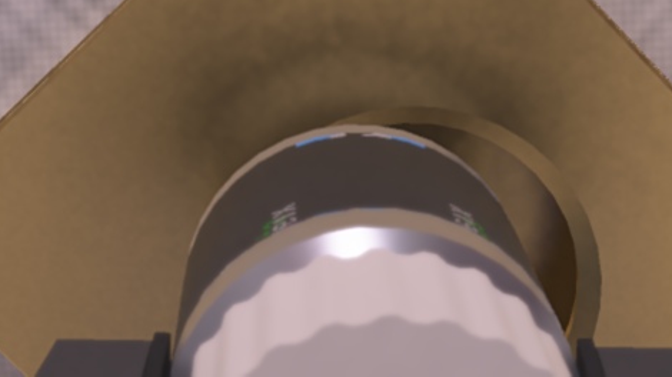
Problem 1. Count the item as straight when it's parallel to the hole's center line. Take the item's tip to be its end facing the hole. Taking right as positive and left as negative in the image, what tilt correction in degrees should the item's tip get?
3°
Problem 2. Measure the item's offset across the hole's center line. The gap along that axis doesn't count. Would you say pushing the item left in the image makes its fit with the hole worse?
Yes
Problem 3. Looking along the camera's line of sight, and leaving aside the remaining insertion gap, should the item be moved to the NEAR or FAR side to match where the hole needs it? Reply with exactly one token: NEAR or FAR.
FAR
